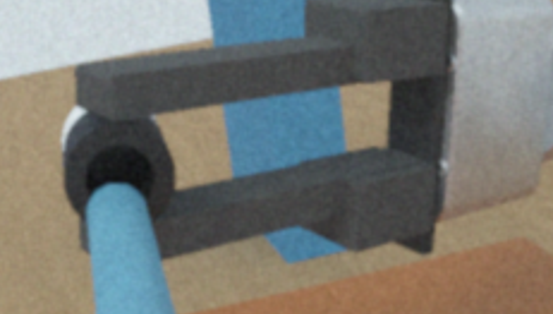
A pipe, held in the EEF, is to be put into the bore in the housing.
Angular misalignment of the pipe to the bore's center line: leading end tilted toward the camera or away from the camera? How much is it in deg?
0 degrees
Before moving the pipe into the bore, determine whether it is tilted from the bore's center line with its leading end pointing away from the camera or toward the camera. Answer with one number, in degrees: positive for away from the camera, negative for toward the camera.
0
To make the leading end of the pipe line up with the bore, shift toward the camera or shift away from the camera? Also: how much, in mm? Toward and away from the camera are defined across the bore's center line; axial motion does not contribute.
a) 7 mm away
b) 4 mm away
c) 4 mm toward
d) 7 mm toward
d
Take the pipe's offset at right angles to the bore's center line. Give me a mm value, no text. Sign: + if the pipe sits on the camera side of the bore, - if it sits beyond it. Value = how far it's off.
-7
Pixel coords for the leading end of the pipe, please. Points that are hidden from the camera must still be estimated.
[116, 212]
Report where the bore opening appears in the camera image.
[119, 178]
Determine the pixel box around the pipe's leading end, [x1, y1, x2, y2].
[87, 184, 146, 240]
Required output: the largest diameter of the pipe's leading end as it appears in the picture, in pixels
59 px
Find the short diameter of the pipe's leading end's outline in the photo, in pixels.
56 px
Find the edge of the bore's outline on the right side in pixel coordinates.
[154, 172]
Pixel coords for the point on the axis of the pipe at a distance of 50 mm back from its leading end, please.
[130, 290]
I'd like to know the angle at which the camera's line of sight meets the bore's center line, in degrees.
16 degrees
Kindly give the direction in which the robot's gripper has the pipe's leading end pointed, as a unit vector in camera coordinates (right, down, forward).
[-0.05, -0.34, 0.94]
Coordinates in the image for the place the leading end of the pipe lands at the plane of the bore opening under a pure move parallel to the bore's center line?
[116, 209]
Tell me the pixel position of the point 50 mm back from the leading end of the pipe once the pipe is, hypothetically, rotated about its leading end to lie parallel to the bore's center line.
[130, 291]
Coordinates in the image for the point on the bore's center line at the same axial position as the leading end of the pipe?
[120, 182]
